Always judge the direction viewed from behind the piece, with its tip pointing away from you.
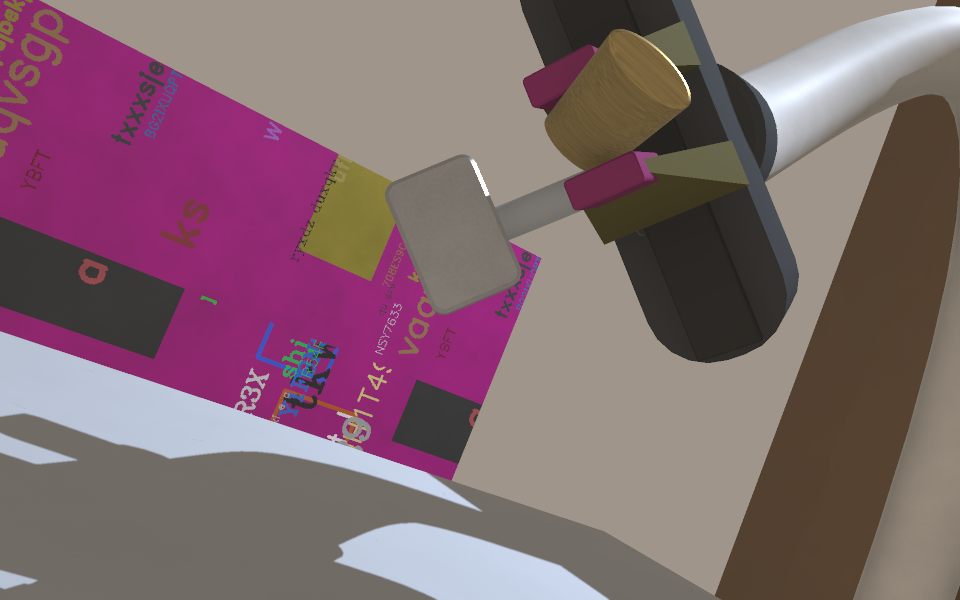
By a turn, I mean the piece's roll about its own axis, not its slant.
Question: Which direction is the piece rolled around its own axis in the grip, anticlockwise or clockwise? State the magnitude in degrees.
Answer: 26 degrees clockwise
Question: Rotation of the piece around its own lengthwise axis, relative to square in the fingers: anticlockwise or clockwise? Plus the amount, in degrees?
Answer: 26 degrees clockwise
